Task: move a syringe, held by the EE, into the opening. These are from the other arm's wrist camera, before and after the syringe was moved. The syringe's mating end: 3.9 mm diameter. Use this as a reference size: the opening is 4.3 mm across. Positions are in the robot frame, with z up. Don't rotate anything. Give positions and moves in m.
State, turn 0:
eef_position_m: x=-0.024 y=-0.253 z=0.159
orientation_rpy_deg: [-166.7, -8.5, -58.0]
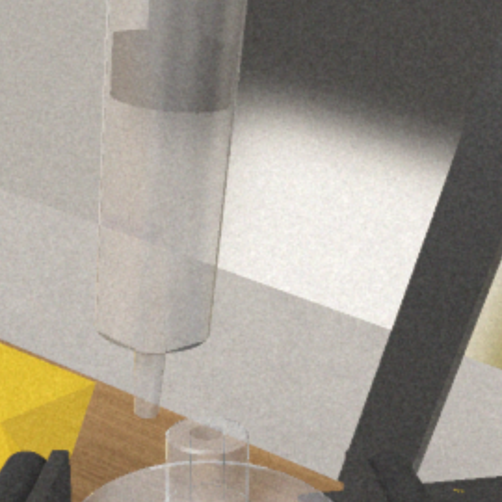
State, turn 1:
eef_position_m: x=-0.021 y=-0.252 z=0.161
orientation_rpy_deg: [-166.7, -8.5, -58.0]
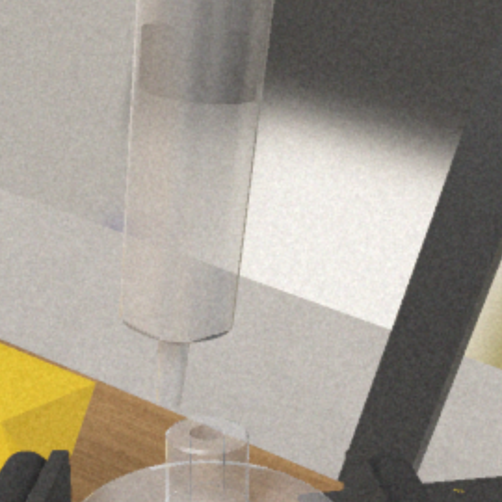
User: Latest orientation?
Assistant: [-166.7, -8.5, -58.0]
